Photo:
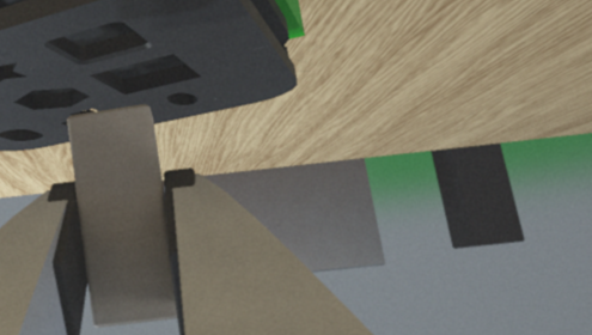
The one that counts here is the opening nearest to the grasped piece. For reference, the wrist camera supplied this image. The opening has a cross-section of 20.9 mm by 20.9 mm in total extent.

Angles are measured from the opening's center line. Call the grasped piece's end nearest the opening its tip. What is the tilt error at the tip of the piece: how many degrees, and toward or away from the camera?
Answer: 4° toward the camera
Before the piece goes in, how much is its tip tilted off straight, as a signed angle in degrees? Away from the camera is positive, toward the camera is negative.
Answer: -4°
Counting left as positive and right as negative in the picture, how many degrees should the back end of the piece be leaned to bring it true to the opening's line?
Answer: 2°
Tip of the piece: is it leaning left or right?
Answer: Left.
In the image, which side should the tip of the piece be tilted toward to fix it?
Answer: Right
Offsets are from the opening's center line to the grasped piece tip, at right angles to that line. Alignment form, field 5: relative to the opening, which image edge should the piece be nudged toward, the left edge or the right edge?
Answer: Left edge
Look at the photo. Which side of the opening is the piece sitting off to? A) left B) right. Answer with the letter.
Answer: B
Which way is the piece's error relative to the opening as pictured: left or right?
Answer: Right
